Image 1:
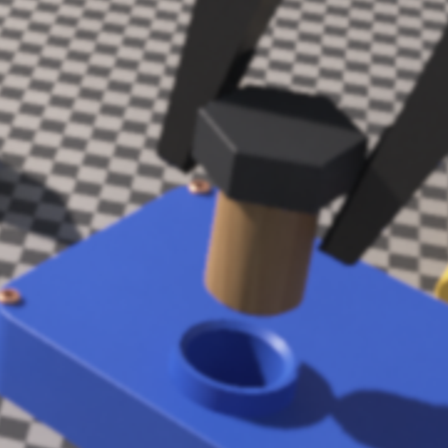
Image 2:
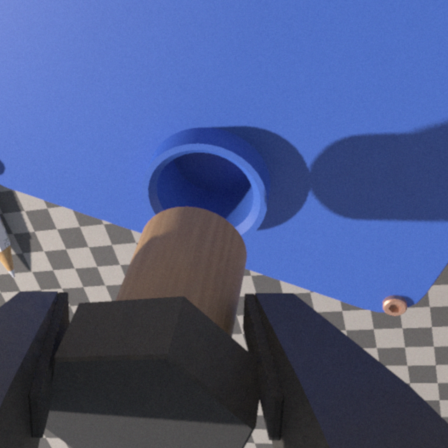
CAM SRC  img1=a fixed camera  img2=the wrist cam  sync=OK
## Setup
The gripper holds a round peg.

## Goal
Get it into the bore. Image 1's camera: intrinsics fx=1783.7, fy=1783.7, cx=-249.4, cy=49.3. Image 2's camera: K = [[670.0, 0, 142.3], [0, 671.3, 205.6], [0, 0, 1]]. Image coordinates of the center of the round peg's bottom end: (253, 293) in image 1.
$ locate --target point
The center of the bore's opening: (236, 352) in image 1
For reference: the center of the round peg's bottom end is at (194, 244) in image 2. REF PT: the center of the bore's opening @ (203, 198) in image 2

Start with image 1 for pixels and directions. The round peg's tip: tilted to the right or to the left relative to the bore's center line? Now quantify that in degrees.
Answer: 0 deg

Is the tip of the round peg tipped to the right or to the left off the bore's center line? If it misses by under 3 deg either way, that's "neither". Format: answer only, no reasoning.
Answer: neither
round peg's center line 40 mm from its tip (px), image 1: (279, 148)
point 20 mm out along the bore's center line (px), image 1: (248, 285)
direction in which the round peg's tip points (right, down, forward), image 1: [-0.01, 0.88, 0.48]
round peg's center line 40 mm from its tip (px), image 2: (151, 393)
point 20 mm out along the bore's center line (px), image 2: (186, 252)
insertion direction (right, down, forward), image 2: [0.24, -0.58, 0.78]
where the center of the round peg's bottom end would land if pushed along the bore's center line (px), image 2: (208, 197)
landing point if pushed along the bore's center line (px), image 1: (242, 353)
